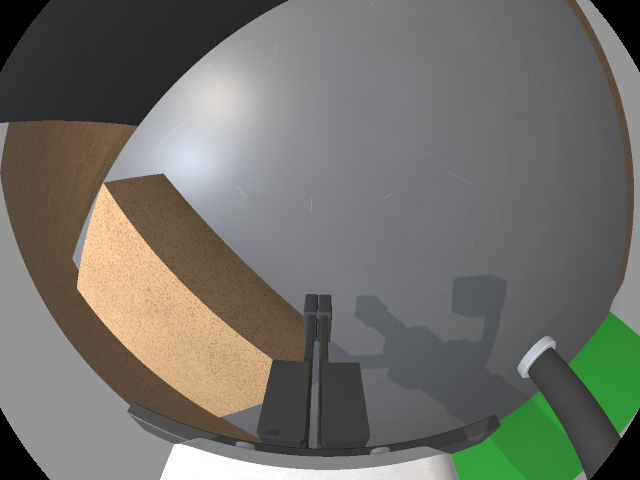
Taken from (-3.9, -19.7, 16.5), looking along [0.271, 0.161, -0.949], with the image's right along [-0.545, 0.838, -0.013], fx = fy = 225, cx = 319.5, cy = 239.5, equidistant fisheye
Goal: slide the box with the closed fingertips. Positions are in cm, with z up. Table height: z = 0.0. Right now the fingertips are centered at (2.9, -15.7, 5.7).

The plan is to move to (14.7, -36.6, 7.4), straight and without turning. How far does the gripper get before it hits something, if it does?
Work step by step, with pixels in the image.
Path of the gripper's tip: (317, 308) to (64, 272)
Height above the table: 5.7 cm to 7.4 cm
After 4.6 cm, a finger hits the box at (227, 324).
Answer: About 4.6 cm

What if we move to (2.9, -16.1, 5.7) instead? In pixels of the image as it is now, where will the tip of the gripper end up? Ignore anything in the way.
(311, 305)

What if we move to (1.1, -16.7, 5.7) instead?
(319, 278)

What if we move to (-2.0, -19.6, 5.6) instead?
(305, 201)

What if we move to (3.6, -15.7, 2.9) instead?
(313, 292)

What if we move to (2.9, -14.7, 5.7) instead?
(332, 316)

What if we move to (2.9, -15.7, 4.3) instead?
(318, 295)

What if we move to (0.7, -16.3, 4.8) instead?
(330, 269)
